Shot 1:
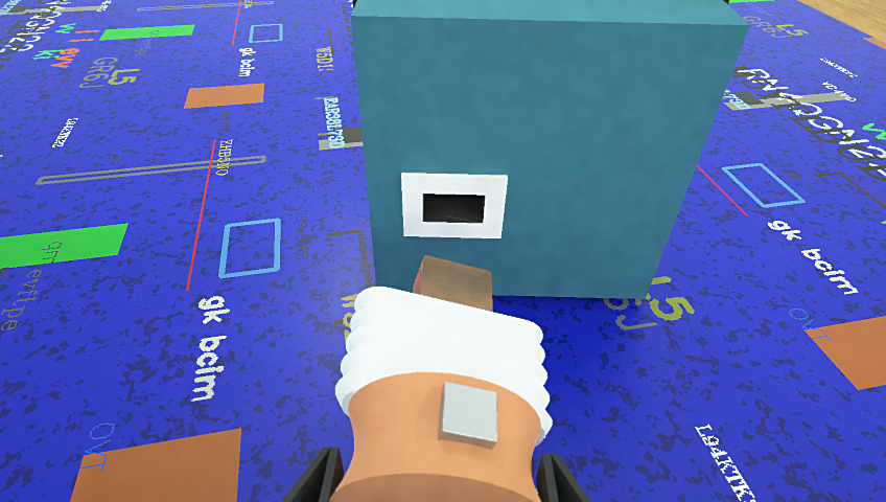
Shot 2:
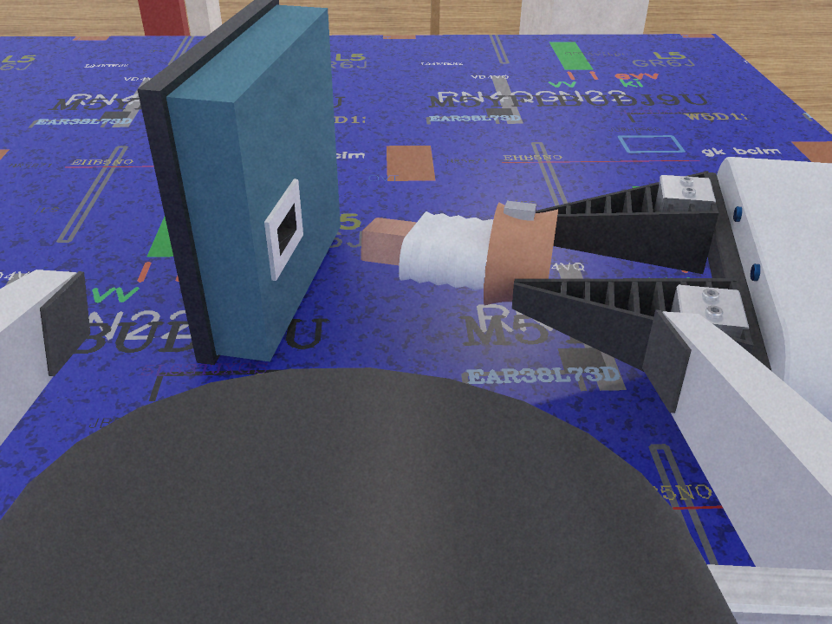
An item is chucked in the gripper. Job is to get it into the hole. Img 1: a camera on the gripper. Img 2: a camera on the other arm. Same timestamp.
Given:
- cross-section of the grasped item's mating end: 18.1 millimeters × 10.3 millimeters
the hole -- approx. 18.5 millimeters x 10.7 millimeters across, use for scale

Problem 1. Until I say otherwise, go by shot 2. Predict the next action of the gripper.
Turn the item 15.4 deg counterclockwise, as seen from its back end. Then push it straight in.
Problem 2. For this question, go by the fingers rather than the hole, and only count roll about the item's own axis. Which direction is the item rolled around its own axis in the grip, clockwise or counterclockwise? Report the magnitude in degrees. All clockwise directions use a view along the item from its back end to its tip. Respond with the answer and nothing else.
15.4 deg clockwise
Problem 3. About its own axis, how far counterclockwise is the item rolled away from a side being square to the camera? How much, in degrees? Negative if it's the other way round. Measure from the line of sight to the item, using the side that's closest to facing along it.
17.1
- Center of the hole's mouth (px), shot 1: [453, 208]
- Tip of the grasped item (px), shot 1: [452, 275]
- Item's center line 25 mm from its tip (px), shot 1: [448, 353]
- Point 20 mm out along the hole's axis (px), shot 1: [452, 253]
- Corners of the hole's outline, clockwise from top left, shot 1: [422, 193], [485, 195], [483, 223], [422, 221]
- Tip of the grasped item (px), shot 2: [368, 238]
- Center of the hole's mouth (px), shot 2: [287, 229]
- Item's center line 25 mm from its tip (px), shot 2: [440, 247]
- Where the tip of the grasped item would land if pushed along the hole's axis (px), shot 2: [287, 229]
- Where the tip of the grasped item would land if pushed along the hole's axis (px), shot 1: [453, 209]
